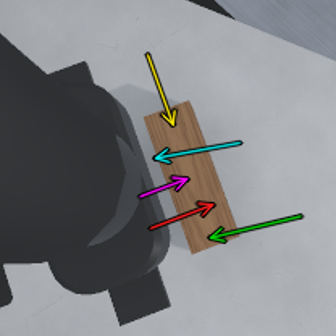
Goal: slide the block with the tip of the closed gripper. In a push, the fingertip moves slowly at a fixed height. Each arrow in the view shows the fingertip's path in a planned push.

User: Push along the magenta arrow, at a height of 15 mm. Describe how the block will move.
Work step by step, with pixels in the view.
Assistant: The push goes from (140, 196) to (186, 179).
In the view, it goes mostly right.
The center of mass is at (192, 177).
The push's line passes through the center of mass.
Pushing right, through the center of mass, slides it with almost no turn.
Answer: It slides along with almost no turn.
